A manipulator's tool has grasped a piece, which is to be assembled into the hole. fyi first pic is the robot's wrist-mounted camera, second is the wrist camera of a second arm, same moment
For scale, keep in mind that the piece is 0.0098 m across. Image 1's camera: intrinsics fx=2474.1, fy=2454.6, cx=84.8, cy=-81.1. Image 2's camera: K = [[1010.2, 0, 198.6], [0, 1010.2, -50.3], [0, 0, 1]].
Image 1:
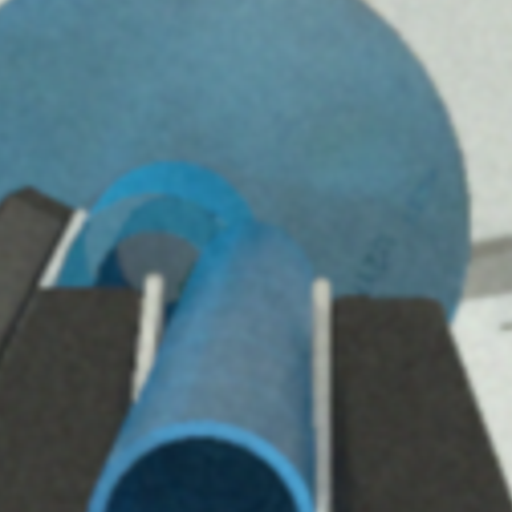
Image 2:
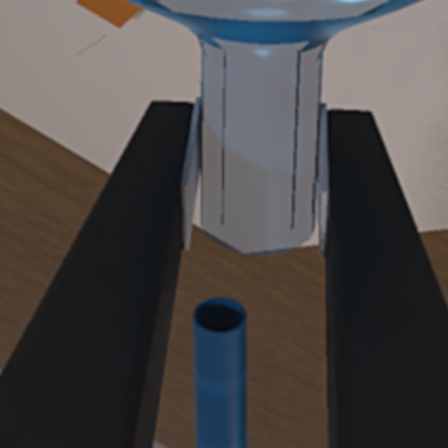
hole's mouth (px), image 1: [154, 292]
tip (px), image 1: [253, 280]
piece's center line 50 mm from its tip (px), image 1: [236, 364]
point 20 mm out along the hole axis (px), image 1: [140, 328]
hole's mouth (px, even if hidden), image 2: [257, 222]
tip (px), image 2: [219, 315]
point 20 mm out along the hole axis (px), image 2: [254, 325]
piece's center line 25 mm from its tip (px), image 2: [221, 423]
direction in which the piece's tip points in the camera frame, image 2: [-0.02, -0.94, -0.35]
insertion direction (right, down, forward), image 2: [0.00, -0.95, -0.31]
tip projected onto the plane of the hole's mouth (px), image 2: [221, 190]
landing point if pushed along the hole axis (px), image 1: [259, 239]

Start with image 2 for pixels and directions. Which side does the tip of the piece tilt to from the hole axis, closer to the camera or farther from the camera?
closer

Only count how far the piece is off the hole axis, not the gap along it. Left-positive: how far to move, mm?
-6 mm

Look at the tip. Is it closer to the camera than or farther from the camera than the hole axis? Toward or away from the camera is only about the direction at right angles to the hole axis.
farther
